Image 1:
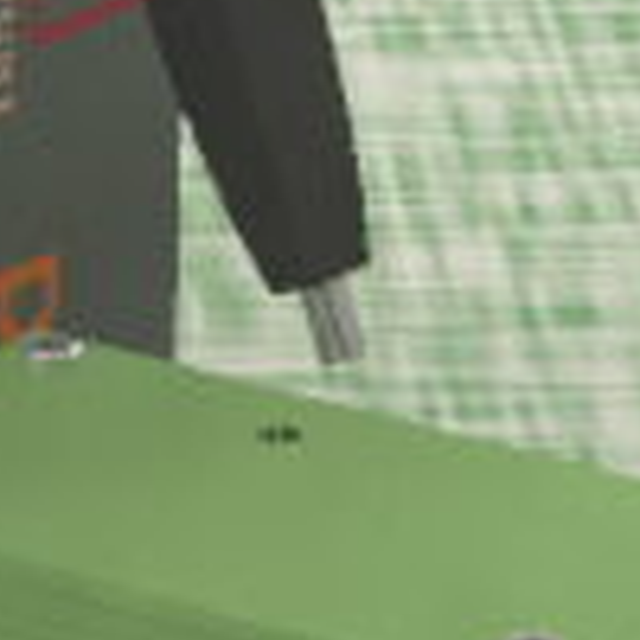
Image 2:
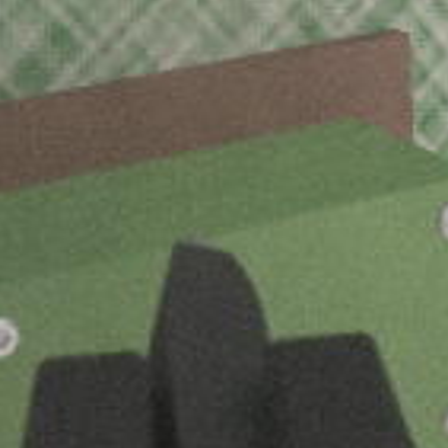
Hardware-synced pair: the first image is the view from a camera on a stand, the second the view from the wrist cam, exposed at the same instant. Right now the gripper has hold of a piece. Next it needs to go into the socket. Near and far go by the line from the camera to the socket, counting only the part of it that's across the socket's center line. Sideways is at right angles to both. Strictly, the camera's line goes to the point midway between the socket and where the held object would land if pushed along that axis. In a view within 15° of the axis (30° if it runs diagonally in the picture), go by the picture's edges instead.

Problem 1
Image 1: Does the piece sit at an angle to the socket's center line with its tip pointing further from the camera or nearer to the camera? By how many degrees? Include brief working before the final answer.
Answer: If it were straight, the piece would be seen about 69° from end-on
It's seen about 84° from end-on
Its tail end leans 84 - 69 = 15° further from the camera, so its tip points nearer to the camera
Final answer: Nearer, 15°
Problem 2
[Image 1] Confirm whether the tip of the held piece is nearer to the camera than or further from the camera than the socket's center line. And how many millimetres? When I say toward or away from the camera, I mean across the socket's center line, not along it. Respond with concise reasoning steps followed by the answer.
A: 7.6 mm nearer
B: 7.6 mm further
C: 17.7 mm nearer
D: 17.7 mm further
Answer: Image 1: tip at [345, 359], socket at [278, 434]
Image 2: tip at [196, 248], socket at [187, 308]
Let g be the gap along the axis, d the offset away from image 1's camera, and s the offset to the right in image 1
s ≈ 5.3 mm
In image 1 it looks 6.2 mm out along the axis: 0.93 g + 0.37 d = 6.2
In image 2 it looks -3.7 mm out along the axis: 0.55 g - 0.83 d + 0.12 s = -3.7
Solving: g = 3.6 mm, d = 7.6 mm
Final answer: B
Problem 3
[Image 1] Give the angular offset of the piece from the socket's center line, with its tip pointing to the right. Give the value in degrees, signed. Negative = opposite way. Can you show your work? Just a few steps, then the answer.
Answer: Tip at [345, 359]
30 mm back along its center line: [236, 13]
If it were straight, that would be at [358, 9]
The difference has a component of 122.7 px to the left
At about 12.54 px/mm, that's 122.7 / 12.54 = 9.8 mm
Its tail end leans asin(9.8 / 30) = 19° that way, so its tip points to the right
Final answer: +19
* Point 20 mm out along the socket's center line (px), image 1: [285, 202]
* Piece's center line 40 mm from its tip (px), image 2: [208, 399]
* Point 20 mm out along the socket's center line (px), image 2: [261, 370]
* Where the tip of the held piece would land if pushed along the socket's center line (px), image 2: [183, 239]
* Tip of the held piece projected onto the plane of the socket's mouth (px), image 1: [344, 400]
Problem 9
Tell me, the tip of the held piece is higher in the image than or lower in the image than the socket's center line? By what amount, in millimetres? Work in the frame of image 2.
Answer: Higher, 6.6 mm
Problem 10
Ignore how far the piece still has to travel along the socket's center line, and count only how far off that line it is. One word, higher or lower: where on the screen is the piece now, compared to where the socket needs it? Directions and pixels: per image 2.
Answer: higher
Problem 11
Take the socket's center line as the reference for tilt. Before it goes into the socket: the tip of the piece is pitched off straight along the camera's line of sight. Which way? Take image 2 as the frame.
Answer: Away from the lens
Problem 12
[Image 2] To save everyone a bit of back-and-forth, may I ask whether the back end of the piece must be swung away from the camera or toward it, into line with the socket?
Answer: Away
